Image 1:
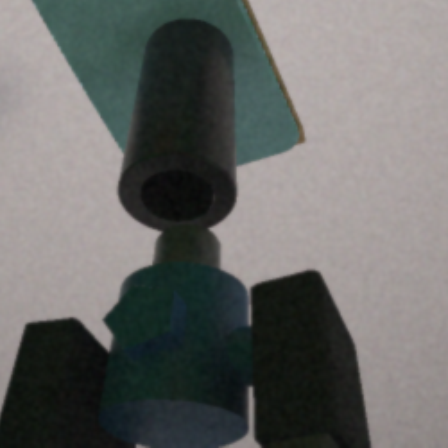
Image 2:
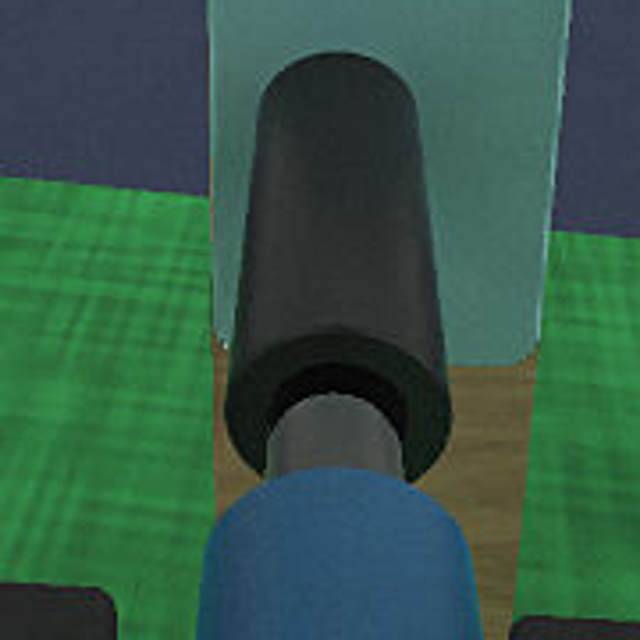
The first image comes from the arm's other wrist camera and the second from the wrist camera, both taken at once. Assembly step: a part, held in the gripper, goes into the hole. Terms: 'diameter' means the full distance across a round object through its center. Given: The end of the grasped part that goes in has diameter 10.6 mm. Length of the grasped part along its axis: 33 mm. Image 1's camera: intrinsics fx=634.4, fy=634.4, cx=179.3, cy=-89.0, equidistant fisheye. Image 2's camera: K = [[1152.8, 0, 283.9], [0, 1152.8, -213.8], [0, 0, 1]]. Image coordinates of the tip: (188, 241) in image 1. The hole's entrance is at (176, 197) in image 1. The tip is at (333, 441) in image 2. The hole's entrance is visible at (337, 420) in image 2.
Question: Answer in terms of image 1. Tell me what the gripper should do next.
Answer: Tilt the part's back end 2° closer to the camera, pivoting on its tip. Move the part 0.002 m left and 0.004 m closer to the camera. Then slide it straight in.
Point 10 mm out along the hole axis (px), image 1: (172, 241)
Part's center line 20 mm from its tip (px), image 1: (180, 347)
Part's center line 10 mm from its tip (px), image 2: (336, 558)
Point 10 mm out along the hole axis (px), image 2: (337, 527)
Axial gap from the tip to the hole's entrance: 0.006 m
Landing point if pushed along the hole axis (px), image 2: (333, 377)
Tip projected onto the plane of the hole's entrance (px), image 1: (190, 214)
